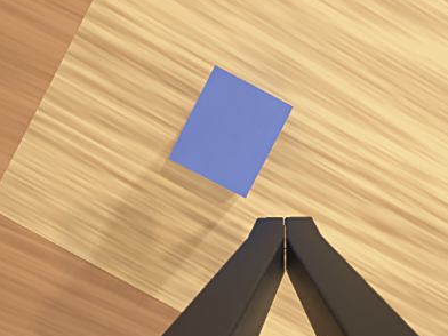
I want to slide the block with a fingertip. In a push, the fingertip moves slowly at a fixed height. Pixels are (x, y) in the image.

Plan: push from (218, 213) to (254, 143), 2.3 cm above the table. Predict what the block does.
It slides, and turns counterclockwise by about 35° (seen from above).

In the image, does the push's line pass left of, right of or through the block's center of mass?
Right of it

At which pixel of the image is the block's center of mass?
(236, 130)

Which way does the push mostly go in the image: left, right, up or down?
up
